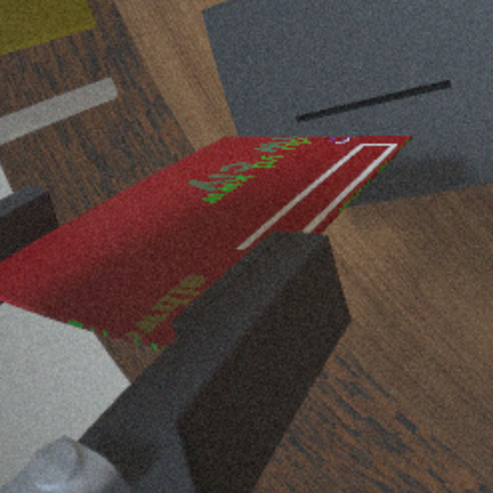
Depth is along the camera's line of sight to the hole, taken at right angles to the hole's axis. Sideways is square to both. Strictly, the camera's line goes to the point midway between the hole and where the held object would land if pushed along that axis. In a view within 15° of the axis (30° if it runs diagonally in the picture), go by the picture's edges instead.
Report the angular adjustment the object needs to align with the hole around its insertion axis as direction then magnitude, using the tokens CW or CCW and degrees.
CCW 11
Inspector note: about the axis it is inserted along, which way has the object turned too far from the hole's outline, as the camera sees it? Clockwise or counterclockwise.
clockwise
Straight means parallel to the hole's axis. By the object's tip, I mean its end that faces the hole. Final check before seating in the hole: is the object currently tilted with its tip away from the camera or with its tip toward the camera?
It is tilted with its tip 6° away from the camera.
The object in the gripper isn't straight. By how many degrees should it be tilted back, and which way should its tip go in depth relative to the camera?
6°, tip toward the camera
